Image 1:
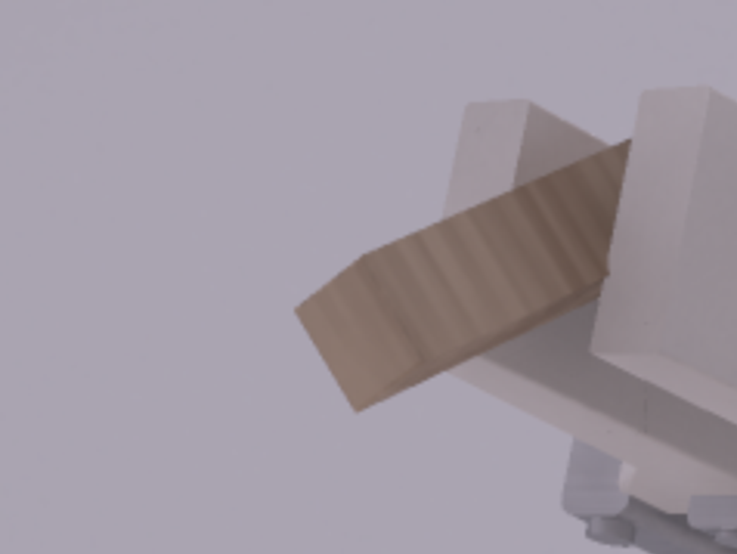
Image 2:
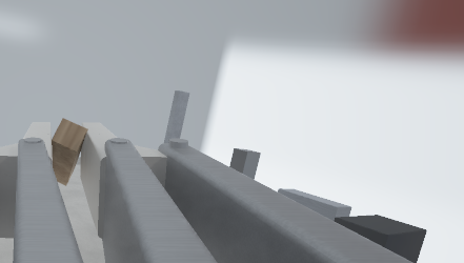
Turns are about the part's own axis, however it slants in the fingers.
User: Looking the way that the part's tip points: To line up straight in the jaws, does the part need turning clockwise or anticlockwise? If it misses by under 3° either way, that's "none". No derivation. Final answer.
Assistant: Anticlockwise
